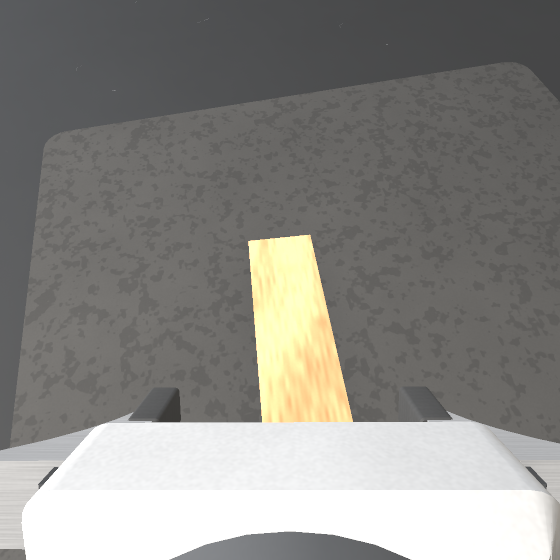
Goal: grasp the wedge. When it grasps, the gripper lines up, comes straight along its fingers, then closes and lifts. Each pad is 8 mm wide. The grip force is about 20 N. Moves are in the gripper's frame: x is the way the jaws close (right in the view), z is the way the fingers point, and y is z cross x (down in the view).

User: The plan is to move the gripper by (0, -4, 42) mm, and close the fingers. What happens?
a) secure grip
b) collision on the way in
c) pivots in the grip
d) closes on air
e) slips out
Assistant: a

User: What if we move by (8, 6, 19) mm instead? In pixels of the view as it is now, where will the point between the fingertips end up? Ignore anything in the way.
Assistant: (313, 394)

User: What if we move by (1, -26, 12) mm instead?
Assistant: (290, 309)

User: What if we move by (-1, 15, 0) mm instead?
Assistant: (286, 451)

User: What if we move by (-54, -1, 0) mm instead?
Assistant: (108, 401)

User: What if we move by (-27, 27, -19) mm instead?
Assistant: (185, 534)

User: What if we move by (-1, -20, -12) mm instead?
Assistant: (283, 353)

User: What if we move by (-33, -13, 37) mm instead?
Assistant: (200, 326)
